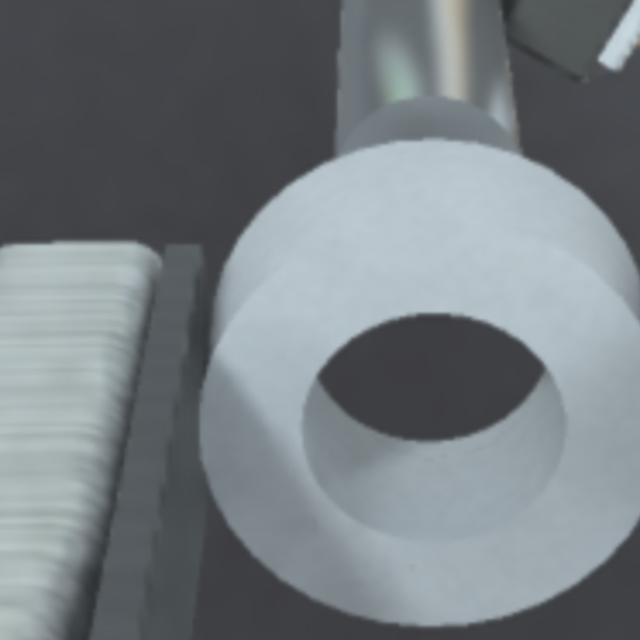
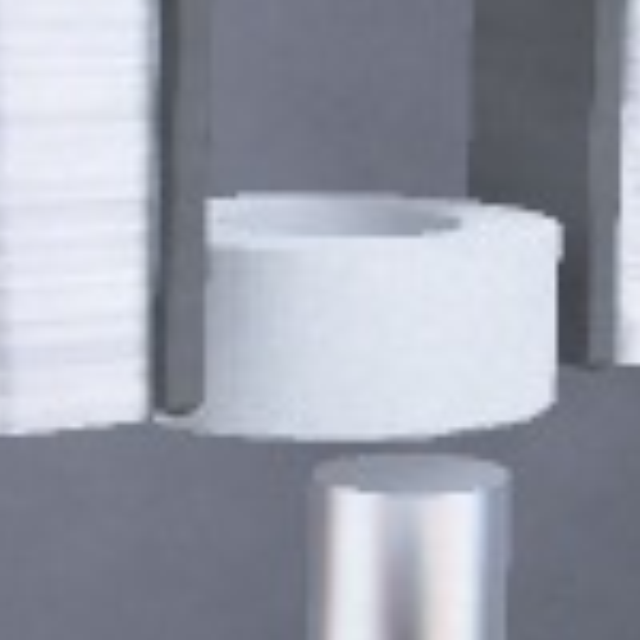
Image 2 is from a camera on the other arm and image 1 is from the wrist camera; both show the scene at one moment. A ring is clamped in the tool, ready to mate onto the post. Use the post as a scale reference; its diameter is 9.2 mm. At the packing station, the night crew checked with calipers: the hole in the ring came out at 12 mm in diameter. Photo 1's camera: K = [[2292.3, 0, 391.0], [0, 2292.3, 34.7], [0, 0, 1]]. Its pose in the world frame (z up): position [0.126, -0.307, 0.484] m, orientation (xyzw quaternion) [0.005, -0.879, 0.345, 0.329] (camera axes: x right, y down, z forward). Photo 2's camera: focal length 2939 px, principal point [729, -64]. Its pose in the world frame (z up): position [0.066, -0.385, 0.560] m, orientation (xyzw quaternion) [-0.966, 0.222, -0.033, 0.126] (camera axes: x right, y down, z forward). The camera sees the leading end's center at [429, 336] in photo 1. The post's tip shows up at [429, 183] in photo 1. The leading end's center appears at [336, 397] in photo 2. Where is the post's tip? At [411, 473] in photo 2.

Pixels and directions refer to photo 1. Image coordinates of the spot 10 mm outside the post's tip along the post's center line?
[433, 279]

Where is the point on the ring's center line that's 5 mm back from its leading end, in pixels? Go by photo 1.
[431, 388]

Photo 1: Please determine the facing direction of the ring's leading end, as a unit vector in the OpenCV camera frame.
[0.00, -0.37, 0.93]

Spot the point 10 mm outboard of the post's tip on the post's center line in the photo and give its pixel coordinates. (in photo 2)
[416, 261]

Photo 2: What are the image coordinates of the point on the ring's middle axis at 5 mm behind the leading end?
[339, 295]

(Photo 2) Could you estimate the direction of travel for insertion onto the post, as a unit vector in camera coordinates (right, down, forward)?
[-0.03, 1.00, 0.03]

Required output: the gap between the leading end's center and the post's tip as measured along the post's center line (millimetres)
2.4

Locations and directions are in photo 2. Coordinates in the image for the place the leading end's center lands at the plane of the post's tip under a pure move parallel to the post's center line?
[335, 446]

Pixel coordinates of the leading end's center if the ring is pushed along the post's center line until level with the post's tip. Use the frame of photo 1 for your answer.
[428, 312]

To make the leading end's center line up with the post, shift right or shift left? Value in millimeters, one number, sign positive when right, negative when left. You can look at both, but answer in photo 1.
0.3

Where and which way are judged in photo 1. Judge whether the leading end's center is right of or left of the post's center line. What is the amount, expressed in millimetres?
0.3 mm left

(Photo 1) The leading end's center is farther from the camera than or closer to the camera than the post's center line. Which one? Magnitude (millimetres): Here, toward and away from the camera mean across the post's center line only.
7.1 mm farther

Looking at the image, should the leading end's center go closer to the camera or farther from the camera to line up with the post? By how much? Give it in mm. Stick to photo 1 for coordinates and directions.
7.1 mm closer

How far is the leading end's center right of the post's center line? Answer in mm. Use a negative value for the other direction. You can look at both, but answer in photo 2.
-3.6

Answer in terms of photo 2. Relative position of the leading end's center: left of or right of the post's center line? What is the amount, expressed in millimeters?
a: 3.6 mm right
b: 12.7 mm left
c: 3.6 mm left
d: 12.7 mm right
c
